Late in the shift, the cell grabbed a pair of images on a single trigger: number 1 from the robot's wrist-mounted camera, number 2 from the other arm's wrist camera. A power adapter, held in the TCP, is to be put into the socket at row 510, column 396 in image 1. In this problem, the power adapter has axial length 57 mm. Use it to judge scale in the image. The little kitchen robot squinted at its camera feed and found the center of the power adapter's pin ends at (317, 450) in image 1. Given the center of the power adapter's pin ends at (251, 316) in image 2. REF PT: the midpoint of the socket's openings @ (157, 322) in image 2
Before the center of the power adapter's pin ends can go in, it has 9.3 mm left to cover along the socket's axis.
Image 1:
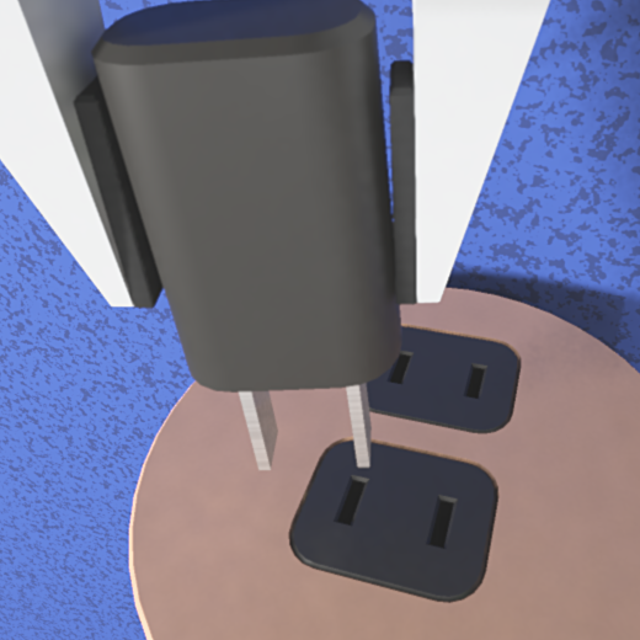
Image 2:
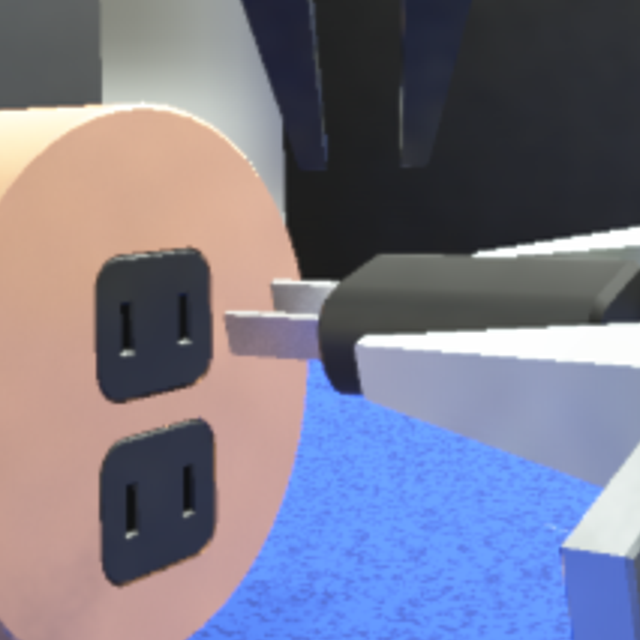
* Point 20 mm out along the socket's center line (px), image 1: (392, 408)
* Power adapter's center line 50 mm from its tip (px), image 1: (249, 93)
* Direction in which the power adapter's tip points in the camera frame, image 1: [0.07, 0.85, 0.53]
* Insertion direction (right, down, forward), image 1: [0.03, 0.84, 0.54]
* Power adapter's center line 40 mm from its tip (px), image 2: (502, 330)
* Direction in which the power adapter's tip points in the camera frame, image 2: [-0.86, 0.01, 0.51]
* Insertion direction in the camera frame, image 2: [-0.83, 0.01, 0.55]
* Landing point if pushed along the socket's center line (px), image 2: (201, 313)
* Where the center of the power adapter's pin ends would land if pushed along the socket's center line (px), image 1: (322, 494)
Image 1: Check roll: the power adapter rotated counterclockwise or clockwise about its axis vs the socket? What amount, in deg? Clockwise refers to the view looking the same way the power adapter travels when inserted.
Counterclockwise, 15.0°
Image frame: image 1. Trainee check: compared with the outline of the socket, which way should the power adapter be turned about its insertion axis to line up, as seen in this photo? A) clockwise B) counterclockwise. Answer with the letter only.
A
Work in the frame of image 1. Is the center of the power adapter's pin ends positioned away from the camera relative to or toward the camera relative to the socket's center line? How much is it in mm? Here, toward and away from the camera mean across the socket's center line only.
Away, 4 mm
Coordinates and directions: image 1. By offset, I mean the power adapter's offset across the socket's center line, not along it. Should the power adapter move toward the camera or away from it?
toward
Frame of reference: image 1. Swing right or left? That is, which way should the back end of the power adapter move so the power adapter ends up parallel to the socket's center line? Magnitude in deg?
Right, 2.3°
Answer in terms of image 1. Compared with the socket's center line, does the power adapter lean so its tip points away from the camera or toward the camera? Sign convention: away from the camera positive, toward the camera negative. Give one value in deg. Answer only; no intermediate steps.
-1.3
